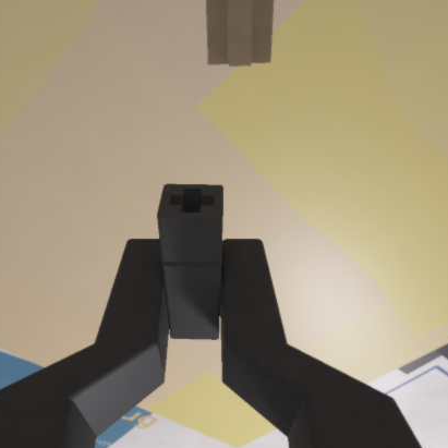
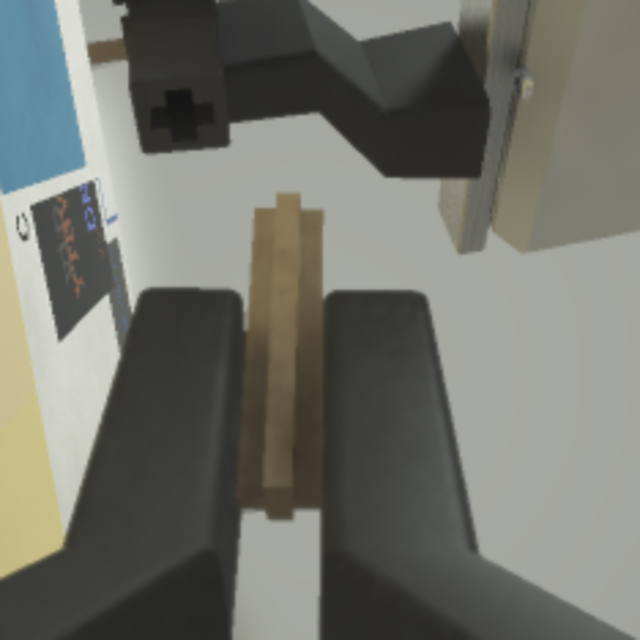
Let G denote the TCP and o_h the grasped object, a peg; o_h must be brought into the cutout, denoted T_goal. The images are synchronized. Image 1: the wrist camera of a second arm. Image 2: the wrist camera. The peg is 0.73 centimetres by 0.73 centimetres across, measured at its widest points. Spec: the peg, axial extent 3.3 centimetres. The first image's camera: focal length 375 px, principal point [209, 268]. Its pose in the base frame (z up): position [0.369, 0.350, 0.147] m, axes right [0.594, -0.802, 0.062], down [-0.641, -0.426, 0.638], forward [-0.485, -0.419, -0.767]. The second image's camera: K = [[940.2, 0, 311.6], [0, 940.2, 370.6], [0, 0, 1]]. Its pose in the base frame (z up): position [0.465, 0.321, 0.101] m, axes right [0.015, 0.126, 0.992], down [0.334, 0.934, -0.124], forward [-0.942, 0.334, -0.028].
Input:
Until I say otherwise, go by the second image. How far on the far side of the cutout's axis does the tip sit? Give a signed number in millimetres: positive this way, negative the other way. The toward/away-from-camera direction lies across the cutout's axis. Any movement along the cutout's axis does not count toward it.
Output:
-7.0
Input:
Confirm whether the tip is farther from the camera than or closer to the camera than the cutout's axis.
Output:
Closer
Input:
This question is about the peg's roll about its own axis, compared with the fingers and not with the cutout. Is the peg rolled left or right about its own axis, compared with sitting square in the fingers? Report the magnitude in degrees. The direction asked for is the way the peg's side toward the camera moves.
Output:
0 degrees
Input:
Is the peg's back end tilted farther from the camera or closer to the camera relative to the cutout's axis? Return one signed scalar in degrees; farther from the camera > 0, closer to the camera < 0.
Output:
+2
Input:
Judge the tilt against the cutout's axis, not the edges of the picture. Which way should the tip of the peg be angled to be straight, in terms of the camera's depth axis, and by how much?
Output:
Away from the camera, 2°
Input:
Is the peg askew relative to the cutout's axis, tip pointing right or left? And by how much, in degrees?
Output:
Right, 8 degrees
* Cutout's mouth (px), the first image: [191, 200]
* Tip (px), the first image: [238, 62]
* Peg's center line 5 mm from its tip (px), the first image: [239, 11]
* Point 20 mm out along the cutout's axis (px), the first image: [187, 85]
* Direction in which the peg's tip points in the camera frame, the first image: [0.03, 0.83, 0.56]
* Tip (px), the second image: [289, 216]
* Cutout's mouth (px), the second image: [181, 116]
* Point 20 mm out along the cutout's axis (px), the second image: [189, 231]
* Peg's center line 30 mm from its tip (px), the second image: [280, 471]
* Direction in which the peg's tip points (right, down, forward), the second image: [0.01, -0.85, 0.53]
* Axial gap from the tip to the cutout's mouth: 25.8 mm
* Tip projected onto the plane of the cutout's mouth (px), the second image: [265, 62]
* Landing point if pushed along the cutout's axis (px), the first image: [230, 236]
